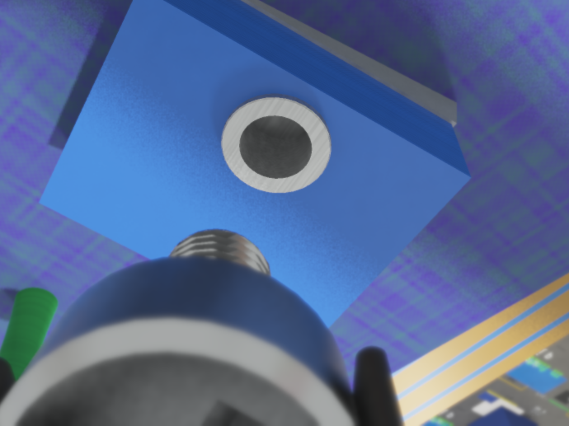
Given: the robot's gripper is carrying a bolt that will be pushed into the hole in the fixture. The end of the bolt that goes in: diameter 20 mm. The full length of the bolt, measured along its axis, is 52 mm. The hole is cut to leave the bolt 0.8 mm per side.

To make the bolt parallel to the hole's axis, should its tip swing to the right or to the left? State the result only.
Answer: Right
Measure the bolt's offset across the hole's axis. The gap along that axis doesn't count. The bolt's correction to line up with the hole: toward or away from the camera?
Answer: Away
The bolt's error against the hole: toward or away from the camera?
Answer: Toward
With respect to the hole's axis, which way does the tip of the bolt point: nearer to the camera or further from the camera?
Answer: Further
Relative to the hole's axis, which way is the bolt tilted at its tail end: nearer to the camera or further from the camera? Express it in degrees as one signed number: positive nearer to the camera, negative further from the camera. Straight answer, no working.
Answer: +19
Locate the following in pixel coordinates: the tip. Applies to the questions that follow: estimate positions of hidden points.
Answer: (216, 278)
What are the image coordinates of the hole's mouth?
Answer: (275, 148)
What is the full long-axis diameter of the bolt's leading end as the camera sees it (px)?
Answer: 101
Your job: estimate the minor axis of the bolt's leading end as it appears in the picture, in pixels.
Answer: 93
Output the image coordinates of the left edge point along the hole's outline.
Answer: (239, 140)
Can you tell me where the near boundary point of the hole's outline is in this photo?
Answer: (282, 116)
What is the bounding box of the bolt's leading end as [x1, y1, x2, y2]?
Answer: [167, 230, 266, 324]
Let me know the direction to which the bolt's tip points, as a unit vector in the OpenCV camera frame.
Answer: [0.03, -0.18, 0.98]
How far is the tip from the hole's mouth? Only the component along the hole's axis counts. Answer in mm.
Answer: 71.7 mm
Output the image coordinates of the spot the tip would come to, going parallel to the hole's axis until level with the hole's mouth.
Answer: (260, 103)
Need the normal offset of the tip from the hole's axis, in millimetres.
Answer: 15.0
